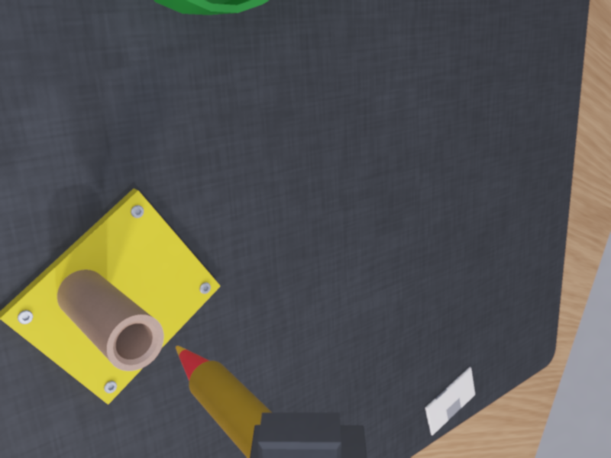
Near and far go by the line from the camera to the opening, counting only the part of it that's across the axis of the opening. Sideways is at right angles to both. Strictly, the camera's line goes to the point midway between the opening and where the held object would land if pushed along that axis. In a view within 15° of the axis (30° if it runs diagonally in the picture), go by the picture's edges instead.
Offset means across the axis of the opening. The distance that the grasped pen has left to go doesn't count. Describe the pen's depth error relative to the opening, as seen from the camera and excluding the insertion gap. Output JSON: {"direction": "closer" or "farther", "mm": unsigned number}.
{"direction": "farther", "mm": 5.2}
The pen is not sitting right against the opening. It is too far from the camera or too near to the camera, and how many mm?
Too far from the camera, by 5.2 mm.
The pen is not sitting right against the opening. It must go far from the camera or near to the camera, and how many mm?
Near to the camera, by 5.2 mm.
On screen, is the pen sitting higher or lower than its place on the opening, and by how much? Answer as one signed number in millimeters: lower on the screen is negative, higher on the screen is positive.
+6.9 mm
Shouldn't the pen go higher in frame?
No
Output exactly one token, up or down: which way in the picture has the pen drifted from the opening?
up
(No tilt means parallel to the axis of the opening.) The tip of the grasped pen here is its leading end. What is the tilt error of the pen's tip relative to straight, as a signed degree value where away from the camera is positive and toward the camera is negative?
+4°
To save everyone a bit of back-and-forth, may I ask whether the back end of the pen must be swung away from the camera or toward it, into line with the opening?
Away
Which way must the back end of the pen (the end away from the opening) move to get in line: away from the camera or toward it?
Away from the camera
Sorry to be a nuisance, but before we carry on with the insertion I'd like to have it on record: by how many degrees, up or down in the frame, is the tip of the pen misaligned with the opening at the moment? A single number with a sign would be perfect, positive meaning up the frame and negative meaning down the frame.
+4°
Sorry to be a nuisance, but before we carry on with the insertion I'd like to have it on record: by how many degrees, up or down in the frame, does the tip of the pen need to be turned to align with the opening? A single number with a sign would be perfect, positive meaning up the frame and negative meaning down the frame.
-4°
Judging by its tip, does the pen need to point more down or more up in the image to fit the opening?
down
